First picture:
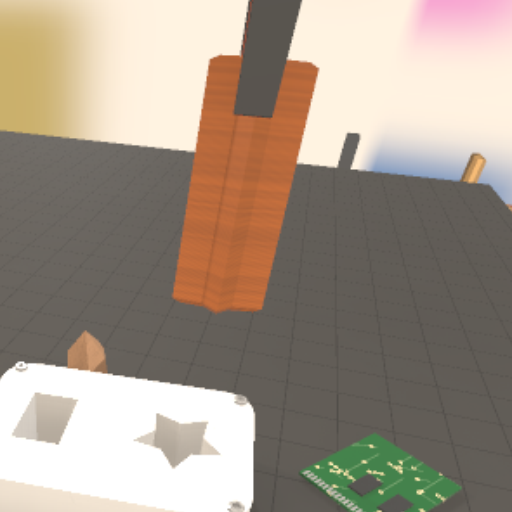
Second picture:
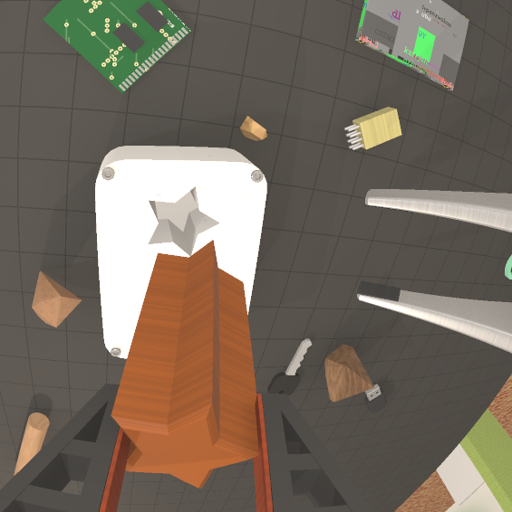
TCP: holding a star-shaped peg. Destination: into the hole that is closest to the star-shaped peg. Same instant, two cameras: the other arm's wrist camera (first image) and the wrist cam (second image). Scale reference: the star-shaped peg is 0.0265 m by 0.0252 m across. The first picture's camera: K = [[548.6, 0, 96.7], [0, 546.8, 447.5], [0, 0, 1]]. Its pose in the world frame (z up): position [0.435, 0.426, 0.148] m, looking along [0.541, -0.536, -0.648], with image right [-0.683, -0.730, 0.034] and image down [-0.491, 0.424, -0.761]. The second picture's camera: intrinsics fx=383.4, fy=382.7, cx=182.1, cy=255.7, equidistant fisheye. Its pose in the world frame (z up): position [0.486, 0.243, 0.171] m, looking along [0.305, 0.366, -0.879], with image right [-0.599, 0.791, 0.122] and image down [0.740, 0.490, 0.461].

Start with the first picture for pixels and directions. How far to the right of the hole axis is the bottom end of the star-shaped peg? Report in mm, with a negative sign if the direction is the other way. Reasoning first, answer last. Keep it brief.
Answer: Leading end at (215, 304), hole at (178, 438)
Gap along the axis ≈ 52.9 mm
Pushed straight in, it lands at (190, 437)
Its miss has a component of 11.9 px right
Scale that way ≈ 2.75 px/mm
Offset = 11.9 / 2.75 = 4.3 mm
So: 4.3
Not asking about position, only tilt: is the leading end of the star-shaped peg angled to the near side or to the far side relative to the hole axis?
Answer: Near side
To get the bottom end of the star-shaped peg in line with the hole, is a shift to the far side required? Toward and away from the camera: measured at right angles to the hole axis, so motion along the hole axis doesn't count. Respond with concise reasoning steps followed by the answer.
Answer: The first picture: leading end at (215, 304), hole at (178, 438)
The second picture: leading end at (196, 277), hole at (180, 222)
Let g be the gap along the axis, d the offset away from the first picture's camera, and s the offset to the right in the first picture
s ≈ 4.3 mm
In the first picture it looks 42.6 mm out along the axis: 0.78 g + 0.62 d - 0.01 s = 42.6
In the second picture it looks -0.4 mm across the axis (right is positive): -0.95 d + 0.33 s = -0.4
Solving: g = 53.1 mm, d = 1.9 mm
So: No
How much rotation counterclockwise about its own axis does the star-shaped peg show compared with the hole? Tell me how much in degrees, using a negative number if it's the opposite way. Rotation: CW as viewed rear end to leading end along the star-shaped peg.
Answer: 2
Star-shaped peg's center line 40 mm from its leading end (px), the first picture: (244, 156)
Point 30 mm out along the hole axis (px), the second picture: (190, 255)
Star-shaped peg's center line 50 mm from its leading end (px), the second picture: (185, 407)
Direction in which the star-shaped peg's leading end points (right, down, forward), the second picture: [0.07, -0.44, 0.89]
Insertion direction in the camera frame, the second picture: [-0.12, -0.46, 0.88]
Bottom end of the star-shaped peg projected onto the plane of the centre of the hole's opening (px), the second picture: (176, 213)
